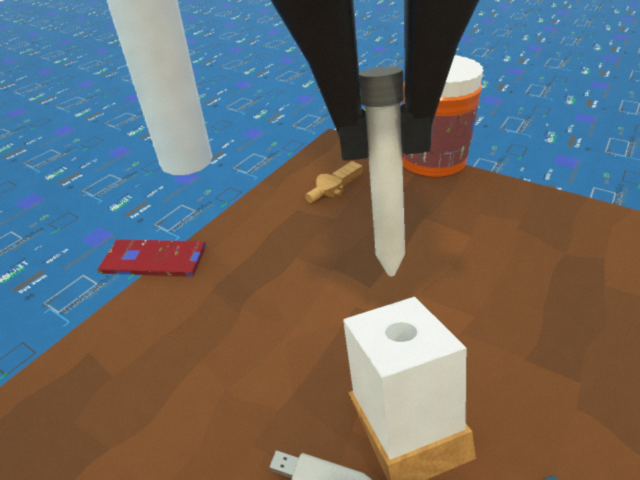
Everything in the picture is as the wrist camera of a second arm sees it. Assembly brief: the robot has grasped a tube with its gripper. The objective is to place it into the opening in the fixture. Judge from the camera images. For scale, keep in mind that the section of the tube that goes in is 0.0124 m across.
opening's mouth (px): (400, 330)
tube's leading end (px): (391, 274)
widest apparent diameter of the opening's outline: 32 px
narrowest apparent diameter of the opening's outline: 20 px
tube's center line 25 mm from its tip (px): (388, 224)
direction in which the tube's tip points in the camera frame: [0.13, 0.85, 0.52]
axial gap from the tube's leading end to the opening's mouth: 29.8 mm
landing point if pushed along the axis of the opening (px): (395, 328)
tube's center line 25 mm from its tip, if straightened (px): (387, 222)
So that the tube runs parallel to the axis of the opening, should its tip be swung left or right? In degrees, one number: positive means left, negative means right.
-1.1
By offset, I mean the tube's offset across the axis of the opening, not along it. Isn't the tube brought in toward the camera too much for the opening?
No
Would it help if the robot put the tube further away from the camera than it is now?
No
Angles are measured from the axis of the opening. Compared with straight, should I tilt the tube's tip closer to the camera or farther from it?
Closer to the camera.
